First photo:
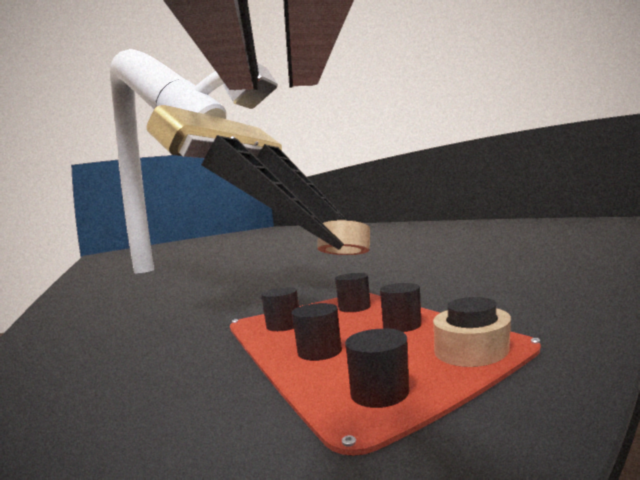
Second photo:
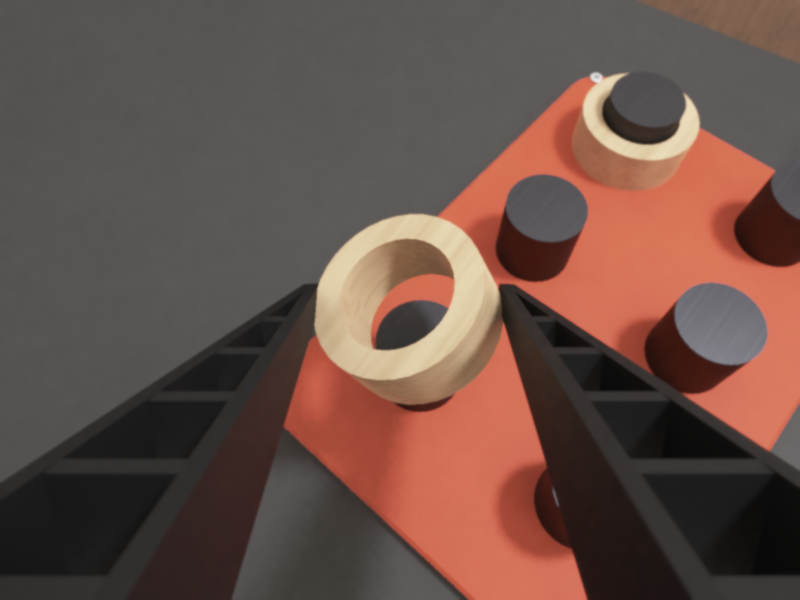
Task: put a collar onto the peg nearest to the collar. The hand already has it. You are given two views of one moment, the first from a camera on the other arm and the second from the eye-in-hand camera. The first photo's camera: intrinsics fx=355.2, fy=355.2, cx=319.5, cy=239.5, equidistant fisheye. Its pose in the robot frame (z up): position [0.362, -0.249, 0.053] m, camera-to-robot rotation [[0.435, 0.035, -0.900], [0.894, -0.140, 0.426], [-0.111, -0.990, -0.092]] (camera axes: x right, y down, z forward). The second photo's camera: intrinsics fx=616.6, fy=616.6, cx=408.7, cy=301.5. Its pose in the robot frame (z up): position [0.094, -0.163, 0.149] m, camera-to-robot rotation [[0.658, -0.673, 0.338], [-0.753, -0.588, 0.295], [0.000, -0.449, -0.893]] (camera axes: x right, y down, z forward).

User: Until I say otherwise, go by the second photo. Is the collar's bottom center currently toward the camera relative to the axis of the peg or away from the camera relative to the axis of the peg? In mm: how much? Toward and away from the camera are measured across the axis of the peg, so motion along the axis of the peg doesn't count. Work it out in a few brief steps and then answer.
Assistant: The second photo: bottom at x=422, y=324, peg at x=421, y=340
The first photo: bottom at x=343, y=250, peg at x=351, y=276
Let g be the gap along the axis, d the offset away from the second photo's camera, and s the offset to the right in the second photo
s ≈ 0.0 mm
In the second photo it looks 3.7 mm out along the axis: 0.39 g + 0.92 d = 3.7
In the first photo it looks 19.4 mm out along the axis: 0.98 g - 0.08 d - 0.19 s = 19.4
Solving: g = 19.5 mm, d = -4.2 mm
Answer: Toward, 4.2 mm
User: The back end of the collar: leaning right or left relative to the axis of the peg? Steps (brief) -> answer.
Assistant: Bottom at x=422, y=324
10 mm back along its center line: x=406, y=305
If it were straight, that would be at x=423, y=304
The difference has a component of 16.6 px left
At about 4.68 px/mm, that's 16.6 / 4.68 = 3.5 mm
Its back end leans asin(3.5 / 10) = 20° that way, so its bottom points right
Answer: Left
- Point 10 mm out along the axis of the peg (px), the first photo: x=350, y=262
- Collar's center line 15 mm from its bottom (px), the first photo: x=344, y=230
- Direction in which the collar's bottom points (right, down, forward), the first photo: [-0.04, 0.97, -0.23]
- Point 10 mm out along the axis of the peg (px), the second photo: x=422, y=324
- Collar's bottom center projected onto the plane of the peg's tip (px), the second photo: x=420, y=356
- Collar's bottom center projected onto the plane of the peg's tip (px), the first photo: x=346, y=276
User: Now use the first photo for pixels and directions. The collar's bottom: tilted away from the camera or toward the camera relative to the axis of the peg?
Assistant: Toward
